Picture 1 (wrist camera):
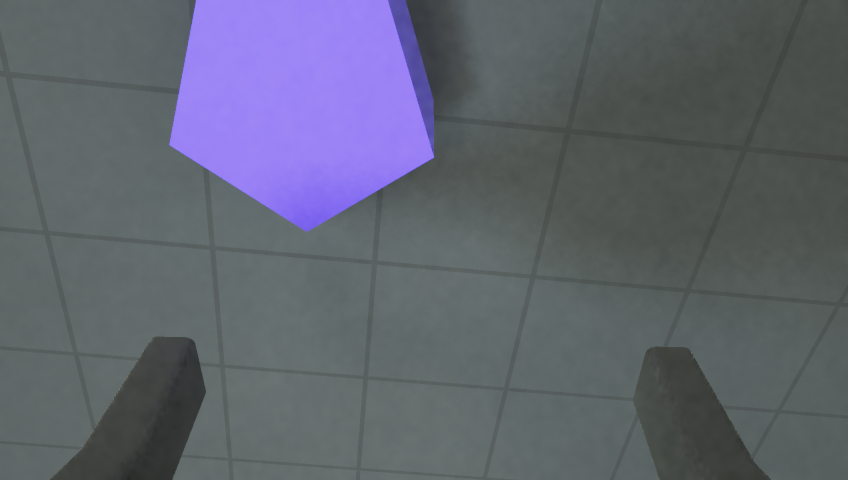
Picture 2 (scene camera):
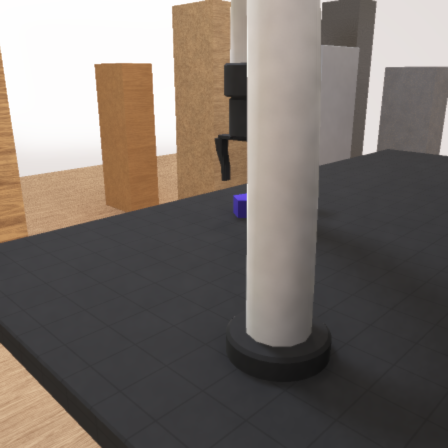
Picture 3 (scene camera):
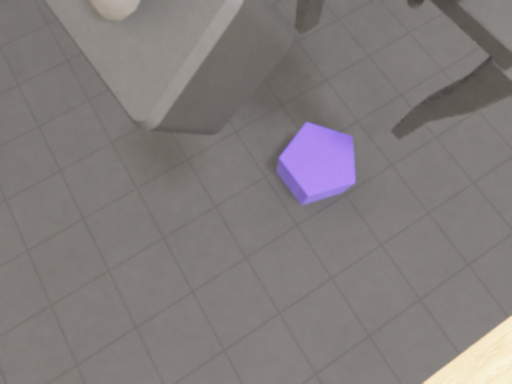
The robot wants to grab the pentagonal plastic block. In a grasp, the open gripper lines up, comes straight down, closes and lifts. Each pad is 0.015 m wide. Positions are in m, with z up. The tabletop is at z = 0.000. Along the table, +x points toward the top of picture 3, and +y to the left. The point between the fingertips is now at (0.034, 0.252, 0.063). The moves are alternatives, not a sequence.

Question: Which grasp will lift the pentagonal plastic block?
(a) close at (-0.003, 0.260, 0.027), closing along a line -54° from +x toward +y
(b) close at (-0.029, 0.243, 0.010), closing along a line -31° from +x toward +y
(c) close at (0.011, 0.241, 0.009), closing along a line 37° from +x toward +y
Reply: (a)
